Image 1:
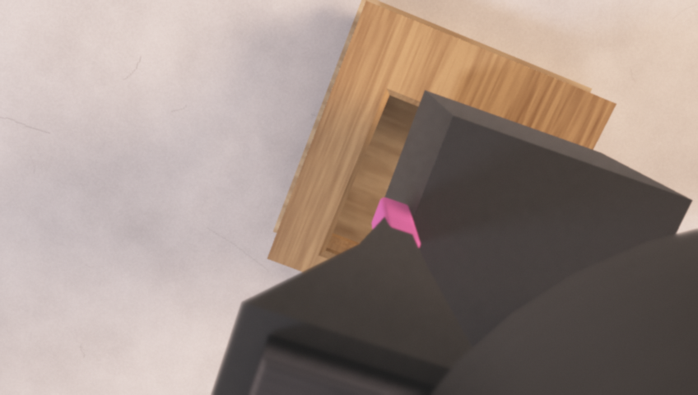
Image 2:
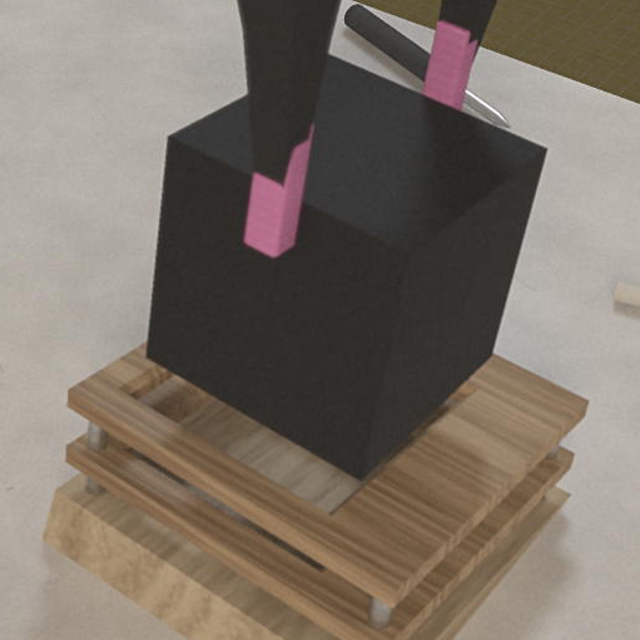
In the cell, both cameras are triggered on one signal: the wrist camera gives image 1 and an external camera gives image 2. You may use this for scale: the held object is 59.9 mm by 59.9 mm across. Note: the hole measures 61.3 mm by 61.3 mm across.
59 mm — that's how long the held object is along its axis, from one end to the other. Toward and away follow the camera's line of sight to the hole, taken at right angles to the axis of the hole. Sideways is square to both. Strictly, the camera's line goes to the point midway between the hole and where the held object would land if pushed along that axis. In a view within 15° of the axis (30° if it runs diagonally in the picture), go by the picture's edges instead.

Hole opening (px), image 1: (436, 207)
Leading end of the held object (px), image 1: (477, 208)
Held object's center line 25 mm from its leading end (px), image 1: (494, 231)
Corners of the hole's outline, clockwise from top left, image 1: (389, 95), (553, 161), (479, 310), (325, 252)
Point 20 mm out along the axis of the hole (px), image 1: (442, 226)
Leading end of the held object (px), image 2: (323, 357)
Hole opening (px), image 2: (302, 388)
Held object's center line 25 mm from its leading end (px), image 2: (339, 271)
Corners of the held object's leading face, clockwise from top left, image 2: (145, 358), (293, 255), (491, 357), (360, 482)
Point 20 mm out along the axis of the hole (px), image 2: (311, 324)
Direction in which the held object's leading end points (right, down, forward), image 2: [-0.14, 0.82, 0.55]
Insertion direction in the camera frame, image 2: [-0.11, 0.84, 0.53]
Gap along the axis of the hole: 19.3 mm
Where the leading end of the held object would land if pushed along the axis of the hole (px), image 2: (314, 421)
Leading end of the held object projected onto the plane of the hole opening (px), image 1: (469, 191)
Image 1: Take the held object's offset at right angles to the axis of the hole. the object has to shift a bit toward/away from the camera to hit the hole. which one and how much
away, 0.8 mm
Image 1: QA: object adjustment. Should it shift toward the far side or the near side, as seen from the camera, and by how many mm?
Far side, 0.8 mm
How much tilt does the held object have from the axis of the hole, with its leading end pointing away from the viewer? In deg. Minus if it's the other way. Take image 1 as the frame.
1.2
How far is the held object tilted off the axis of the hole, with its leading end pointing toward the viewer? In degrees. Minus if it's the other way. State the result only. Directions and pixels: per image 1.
-1.2
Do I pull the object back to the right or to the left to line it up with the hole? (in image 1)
left
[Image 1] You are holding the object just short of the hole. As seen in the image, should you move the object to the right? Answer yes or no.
No
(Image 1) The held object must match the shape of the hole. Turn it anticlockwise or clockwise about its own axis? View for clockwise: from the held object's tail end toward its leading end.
Clockwise
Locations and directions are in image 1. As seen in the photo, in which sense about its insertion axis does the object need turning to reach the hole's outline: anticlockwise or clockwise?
clockwise
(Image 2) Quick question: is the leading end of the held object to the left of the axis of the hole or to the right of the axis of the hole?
Right
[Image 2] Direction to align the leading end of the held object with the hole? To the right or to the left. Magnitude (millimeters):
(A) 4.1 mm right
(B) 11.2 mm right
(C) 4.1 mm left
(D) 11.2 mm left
C
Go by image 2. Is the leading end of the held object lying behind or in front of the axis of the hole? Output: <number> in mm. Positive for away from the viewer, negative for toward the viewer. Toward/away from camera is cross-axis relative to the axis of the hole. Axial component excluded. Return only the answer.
-12.1
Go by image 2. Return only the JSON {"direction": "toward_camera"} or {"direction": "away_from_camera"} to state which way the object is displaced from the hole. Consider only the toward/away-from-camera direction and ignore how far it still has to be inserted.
{"direction": "toward_camera"}
